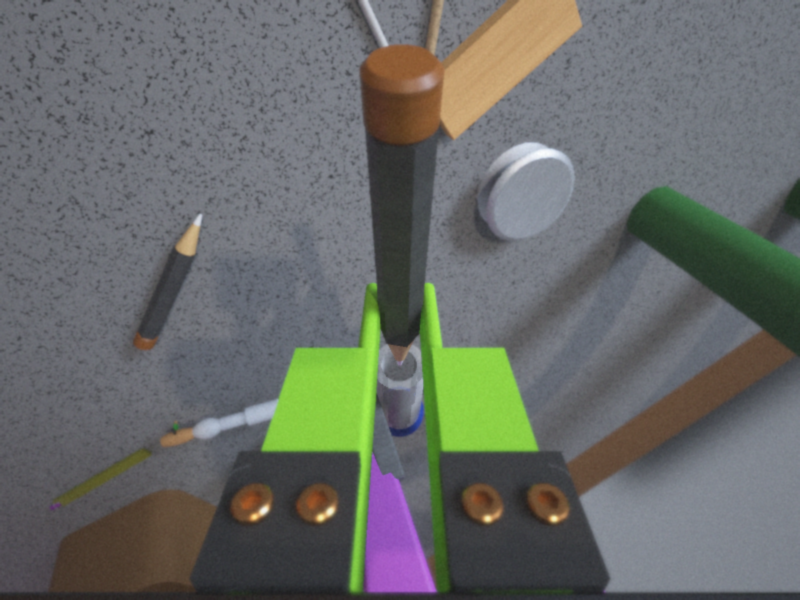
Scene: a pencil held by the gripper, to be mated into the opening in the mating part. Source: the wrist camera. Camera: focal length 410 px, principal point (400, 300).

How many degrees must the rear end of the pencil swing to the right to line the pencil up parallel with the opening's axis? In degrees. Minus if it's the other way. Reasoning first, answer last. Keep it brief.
Leading end at (399, 364)
50 mm back along its center line: (400, 259)
If it were straight, that would be at (399, 260)
The difference has a component of 1.0 px to the right
At about 4.94 px/mm, that's 1.0 / 4.94 = 0.2 mm
Its rear end leans asin(0.2 / 50) = 0° that way
So: 0

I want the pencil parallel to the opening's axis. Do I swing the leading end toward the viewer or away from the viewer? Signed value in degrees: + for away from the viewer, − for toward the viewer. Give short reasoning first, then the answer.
If it were straight, the pencil would be seen about 24° from end-on
It's seen about 25° from end-on
Its rear end leans 25 - 24 = 1° away from the viewer, so its leading end points toward the viewer
So: 1

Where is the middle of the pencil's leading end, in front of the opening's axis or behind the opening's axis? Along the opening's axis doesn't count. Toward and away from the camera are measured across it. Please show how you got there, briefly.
Leading end at (399, 364), opening at (399, 364)
Gap along the axis ≈ 4.2 mm
Pushed straight in, it lands at (399, 369)
Its miss has a component of 4.8 px toward the viewer
Scale that way ≈ 2.95 px/mm
Offset = 4.8 / 2.95 = 1.6 mm
So: in front
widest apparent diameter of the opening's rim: 35 px
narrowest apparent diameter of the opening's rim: 32 px
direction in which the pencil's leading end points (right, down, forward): [0.00, 0.55, 0.83]
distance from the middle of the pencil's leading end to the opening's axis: 1.6 mm
